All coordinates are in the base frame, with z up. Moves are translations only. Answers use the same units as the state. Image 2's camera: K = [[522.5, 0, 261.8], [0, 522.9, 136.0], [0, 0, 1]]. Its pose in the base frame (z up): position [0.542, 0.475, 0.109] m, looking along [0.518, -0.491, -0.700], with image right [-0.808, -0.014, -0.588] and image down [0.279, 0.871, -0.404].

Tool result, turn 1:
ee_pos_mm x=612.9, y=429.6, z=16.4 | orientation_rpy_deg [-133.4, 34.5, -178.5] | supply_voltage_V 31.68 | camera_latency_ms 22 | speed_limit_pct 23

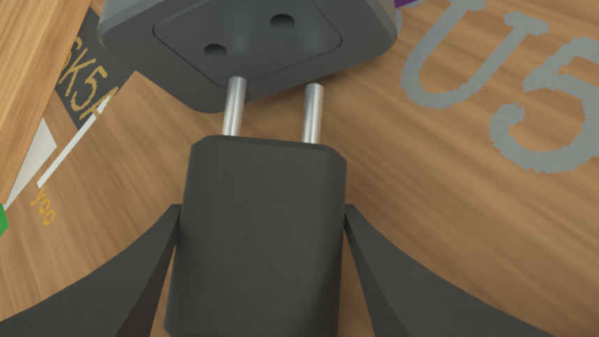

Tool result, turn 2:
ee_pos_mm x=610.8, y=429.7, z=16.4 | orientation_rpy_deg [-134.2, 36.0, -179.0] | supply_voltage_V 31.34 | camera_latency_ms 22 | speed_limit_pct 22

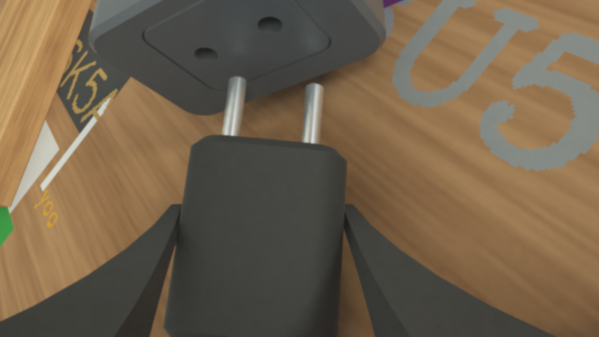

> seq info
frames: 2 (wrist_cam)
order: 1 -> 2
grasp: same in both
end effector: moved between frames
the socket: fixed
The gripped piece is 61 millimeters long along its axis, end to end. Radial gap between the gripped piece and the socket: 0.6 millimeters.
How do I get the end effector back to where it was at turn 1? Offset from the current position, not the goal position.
x=2.1, y=-0.1, z=0.0

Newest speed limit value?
22%

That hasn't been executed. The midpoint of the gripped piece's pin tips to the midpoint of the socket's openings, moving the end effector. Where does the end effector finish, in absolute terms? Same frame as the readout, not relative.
x=612.0, y=425.8, z=30.8
